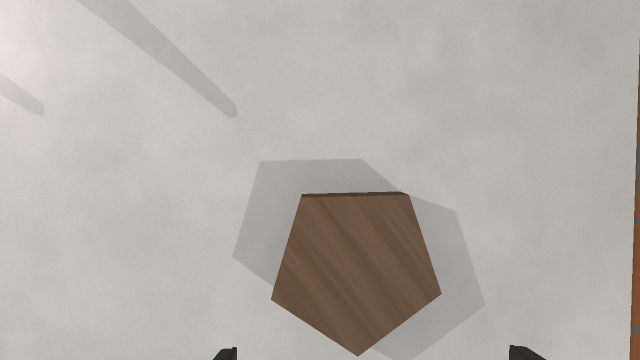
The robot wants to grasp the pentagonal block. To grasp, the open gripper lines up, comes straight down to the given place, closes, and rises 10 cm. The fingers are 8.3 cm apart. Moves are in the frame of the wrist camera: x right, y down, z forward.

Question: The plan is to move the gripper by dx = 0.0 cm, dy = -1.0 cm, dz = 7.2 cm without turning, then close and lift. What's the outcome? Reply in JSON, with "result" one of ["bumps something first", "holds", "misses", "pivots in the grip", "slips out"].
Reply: {"result": "holds"}

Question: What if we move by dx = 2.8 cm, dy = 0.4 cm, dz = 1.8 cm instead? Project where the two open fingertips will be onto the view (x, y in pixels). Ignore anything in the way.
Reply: (330, 342) and (562, 340)

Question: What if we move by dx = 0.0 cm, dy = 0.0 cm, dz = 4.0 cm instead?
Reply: (259, 308) and (459, 307)

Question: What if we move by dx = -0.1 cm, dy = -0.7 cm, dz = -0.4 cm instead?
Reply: (231, 337) and (514, 335)

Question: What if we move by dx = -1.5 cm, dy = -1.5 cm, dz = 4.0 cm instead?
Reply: (223, 271) and (423, 270)

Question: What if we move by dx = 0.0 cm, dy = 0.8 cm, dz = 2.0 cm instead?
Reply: (250, 350) and (479, 348)

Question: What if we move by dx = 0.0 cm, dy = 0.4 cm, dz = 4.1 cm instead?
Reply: (259, 317) and (457, 316)

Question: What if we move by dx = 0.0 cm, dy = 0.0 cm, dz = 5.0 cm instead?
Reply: (262, 298) and (449, 298)
